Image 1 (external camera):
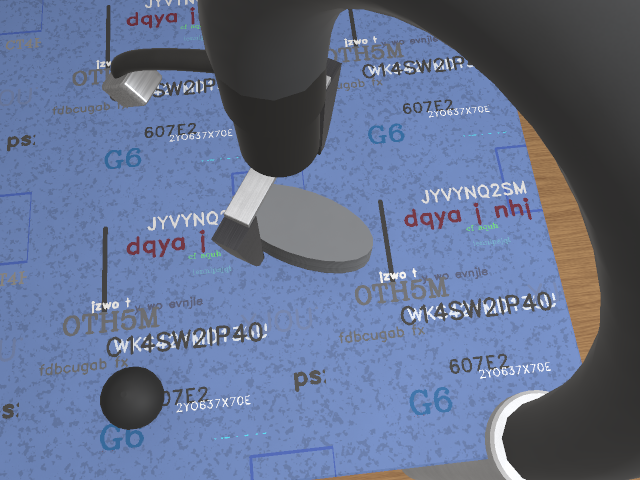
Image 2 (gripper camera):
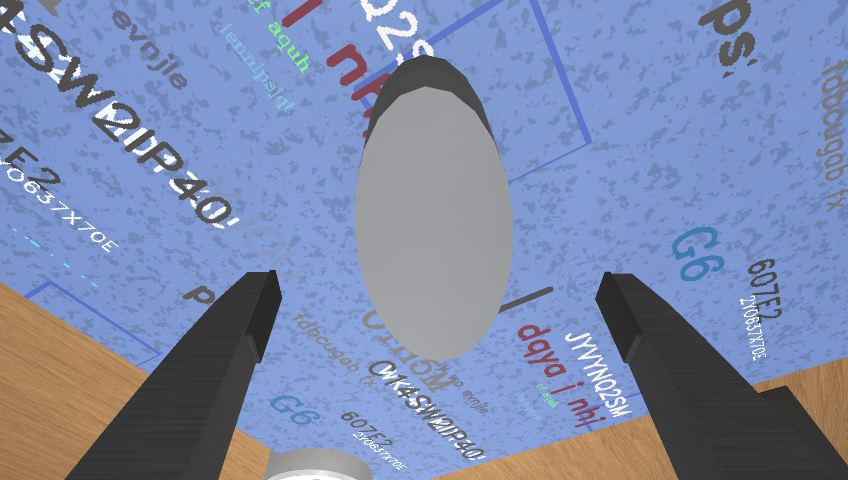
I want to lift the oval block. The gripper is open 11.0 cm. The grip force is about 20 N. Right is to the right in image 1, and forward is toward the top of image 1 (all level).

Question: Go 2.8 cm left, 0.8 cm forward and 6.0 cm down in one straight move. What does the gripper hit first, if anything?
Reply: Nothing
